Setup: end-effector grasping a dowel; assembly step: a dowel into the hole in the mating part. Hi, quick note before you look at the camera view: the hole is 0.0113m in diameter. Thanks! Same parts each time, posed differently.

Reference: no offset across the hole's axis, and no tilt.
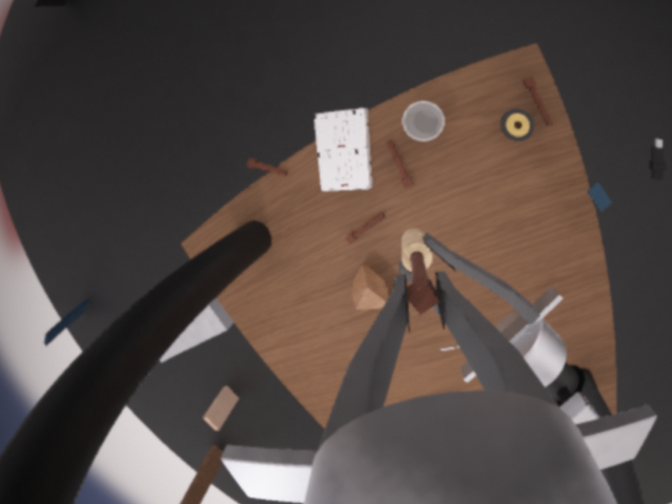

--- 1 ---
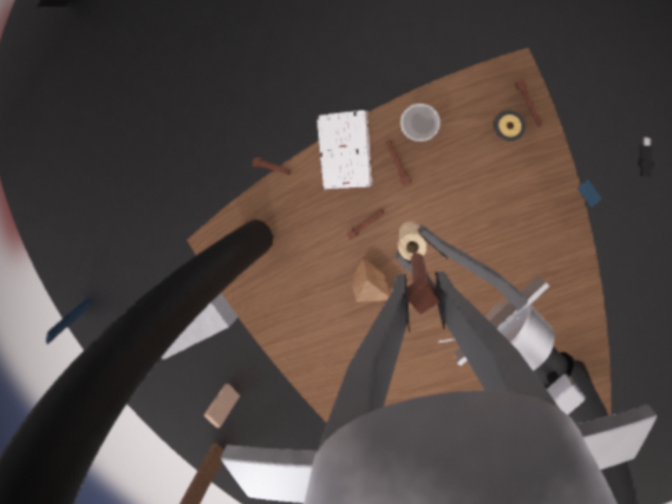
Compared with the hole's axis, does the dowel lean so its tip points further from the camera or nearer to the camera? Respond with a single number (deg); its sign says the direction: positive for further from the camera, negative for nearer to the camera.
0
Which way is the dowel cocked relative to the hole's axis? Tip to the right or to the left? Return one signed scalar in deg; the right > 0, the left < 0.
0
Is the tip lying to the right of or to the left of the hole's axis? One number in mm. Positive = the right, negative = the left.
2.4
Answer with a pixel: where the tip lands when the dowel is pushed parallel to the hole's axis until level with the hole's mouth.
[415, 248]

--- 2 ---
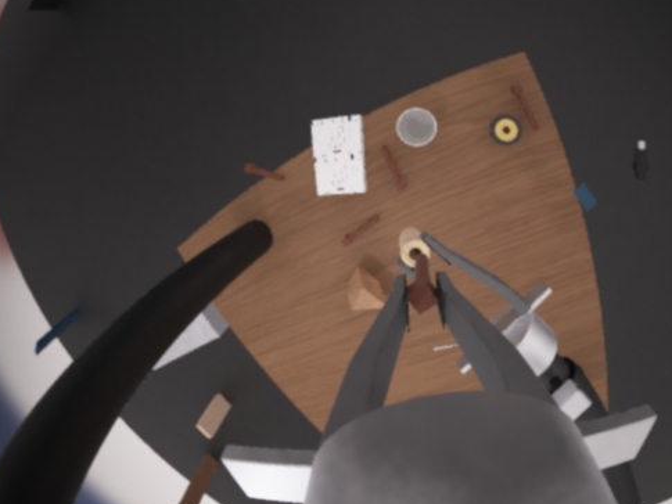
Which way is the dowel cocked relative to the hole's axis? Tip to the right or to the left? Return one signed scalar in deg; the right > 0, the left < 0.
5
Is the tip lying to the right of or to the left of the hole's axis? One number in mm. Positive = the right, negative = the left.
3.4
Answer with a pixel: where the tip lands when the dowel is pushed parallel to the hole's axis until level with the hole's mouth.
[419, 252]

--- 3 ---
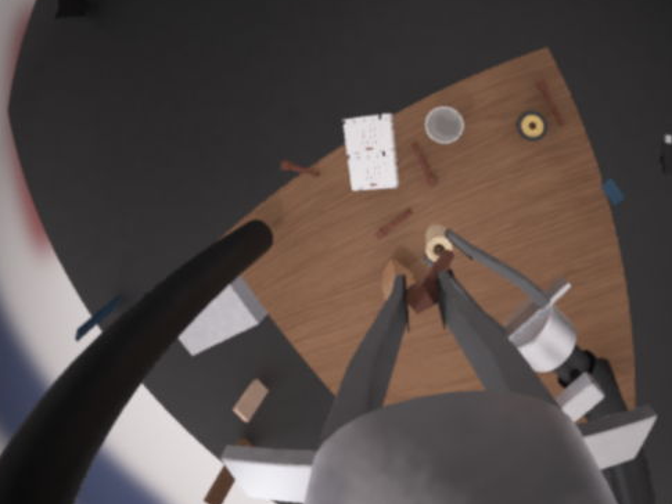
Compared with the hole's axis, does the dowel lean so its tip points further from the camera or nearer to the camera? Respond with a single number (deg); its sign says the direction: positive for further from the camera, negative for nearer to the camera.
0
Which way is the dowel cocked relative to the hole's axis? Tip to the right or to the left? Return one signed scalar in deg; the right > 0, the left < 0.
16
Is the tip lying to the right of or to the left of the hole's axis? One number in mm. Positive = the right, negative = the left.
6.6
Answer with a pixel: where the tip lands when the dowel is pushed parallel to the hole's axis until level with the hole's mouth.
[445, 241]

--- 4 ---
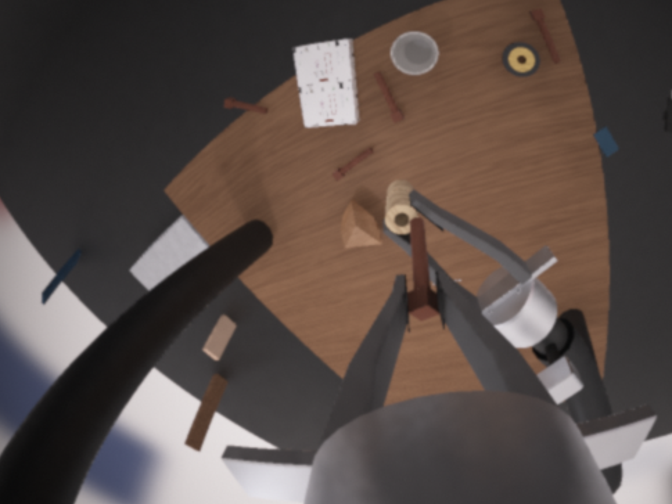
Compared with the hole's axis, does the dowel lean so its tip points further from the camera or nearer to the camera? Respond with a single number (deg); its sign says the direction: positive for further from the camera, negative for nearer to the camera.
-18
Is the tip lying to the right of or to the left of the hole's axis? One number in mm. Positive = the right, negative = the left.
10.4
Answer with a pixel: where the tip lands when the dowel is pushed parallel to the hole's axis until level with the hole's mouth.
[416, 220]

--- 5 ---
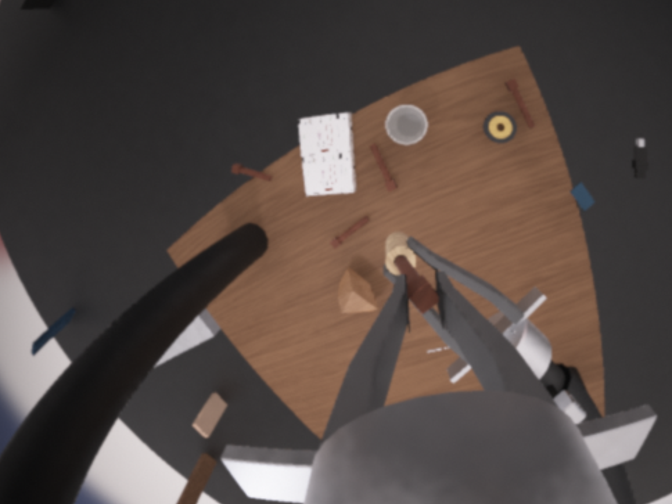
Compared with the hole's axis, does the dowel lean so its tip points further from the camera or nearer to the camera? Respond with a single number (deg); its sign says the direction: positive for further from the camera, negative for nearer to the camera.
0
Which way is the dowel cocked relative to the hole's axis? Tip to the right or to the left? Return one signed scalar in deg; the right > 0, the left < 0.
-8
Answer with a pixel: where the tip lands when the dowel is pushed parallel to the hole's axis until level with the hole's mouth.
[400, 259]

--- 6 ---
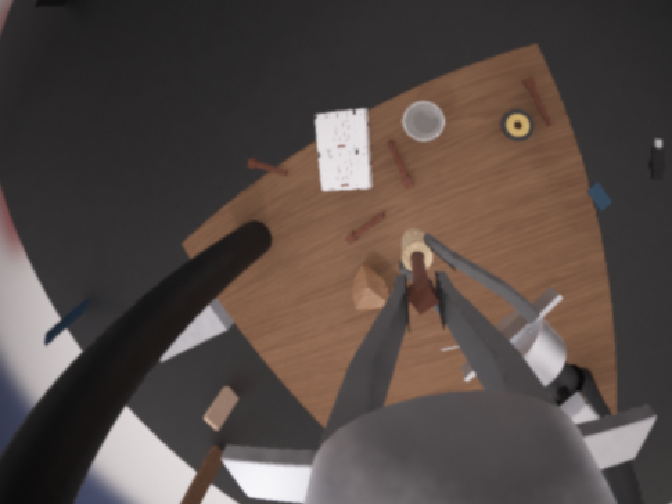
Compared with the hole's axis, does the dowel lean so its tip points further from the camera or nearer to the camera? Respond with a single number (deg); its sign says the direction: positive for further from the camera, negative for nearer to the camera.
0
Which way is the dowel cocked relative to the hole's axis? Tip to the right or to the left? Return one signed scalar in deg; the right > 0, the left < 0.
0
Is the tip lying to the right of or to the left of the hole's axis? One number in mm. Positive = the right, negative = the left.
-0.3
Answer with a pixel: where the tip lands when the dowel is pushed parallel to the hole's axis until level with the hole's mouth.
[416, 257]
